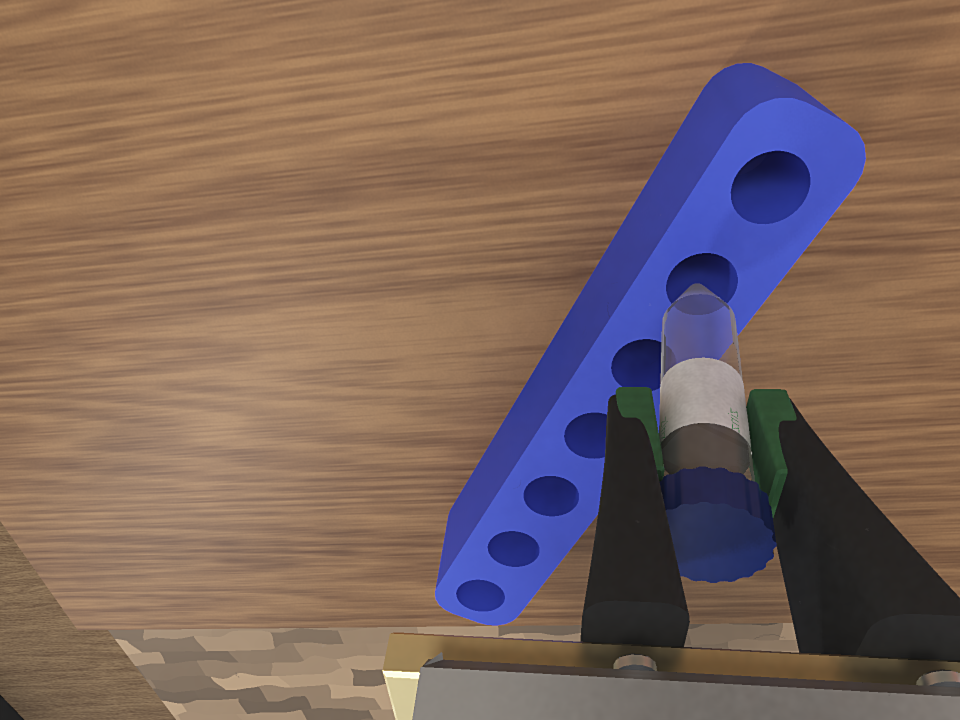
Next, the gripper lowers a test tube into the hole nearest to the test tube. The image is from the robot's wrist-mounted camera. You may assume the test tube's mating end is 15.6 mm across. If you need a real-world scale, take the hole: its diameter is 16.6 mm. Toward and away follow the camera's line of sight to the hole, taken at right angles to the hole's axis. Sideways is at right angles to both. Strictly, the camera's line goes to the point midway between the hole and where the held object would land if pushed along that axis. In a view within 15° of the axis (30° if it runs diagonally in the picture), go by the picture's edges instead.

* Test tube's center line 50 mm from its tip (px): (703, 436)
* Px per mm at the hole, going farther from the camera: 3.7
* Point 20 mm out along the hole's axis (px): (717, 327)
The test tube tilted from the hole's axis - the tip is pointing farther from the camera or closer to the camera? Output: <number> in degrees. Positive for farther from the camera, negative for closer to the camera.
-1
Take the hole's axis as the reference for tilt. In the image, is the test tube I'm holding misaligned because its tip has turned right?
Yes
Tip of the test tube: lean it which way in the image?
Left
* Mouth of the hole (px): (701, 284)
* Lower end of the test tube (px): (696, 290)
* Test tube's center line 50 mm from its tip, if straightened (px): (744, 422)
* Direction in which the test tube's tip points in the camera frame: [0.21, -0.61, 0.77]
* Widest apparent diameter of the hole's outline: 73 px
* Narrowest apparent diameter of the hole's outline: 60 px
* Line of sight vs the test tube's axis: 32°
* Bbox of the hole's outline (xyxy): [666, 253, 737, 315]
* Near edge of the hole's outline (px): (691, 255)
